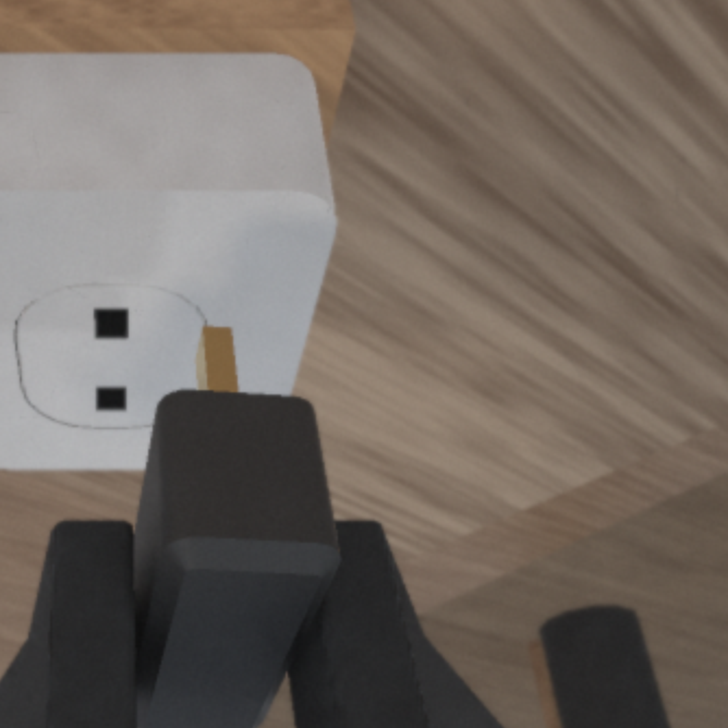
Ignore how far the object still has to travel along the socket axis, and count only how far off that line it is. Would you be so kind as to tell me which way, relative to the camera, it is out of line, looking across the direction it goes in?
Toward the camera

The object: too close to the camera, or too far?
Too close

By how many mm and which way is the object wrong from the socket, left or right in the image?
14.3 mm right

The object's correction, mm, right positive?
-14.3 mm

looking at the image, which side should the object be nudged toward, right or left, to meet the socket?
left

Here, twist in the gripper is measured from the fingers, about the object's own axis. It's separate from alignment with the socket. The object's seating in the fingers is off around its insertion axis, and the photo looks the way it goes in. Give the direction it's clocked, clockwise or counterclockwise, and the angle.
clockwise, 5°

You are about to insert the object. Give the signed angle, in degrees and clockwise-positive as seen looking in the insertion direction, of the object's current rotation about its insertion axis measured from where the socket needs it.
+5°

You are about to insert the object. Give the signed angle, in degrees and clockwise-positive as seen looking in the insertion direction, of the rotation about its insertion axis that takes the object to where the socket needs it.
-5°

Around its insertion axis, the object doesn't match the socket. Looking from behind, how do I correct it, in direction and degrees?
Counter-clockwise by 5°

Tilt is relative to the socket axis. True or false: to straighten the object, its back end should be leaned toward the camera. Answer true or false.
false

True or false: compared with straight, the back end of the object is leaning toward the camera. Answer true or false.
true

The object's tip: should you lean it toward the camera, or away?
toward
